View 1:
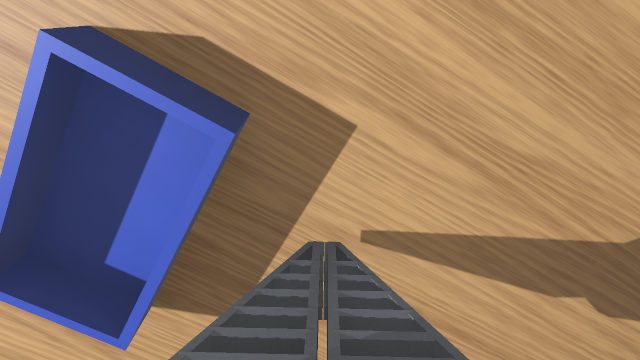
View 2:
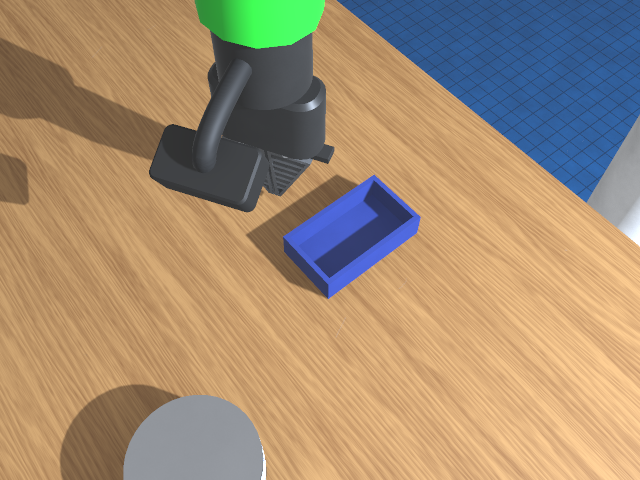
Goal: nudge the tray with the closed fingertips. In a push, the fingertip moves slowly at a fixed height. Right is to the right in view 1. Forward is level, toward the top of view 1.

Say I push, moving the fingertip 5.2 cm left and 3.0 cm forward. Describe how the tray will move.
It slides, and turns counterclockwise by about 20° (seen from above).

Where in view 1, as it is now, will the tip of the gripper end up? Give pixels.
[160, 167]

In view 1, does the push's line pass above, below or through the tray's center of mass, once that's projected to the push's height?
Above it
